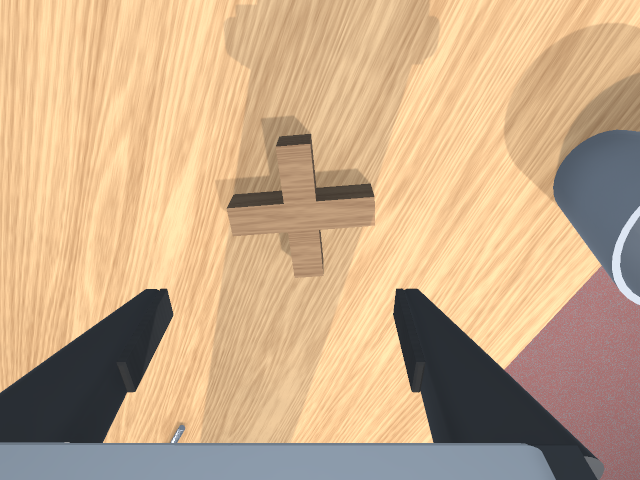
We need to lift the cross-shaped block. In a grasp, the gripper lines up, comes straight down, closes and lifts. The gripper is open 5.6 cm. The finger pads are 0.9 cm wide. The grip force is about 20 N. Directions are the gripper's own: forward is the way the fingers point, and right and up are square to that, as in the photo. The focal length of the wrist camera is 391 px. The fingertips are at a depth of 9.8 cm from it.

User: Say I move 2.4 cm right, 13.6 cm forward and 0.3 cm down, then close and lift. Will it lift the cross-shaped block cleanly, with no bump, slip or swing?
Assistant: No

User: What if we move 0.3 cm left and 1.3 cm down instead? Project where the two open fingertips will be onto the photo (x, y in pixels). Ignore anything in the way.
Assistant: (169, 340) and (378, 340)

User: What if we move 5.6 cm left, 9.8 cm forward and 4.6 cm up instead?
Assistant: (92, 62) and (228, 62)

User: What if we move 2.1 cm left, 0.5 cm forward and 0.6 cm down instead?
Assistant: (104, 307) and (310, 307)

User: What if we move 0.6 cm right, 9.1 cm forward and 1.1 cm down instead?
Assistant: (253, 196) and (373, 196)
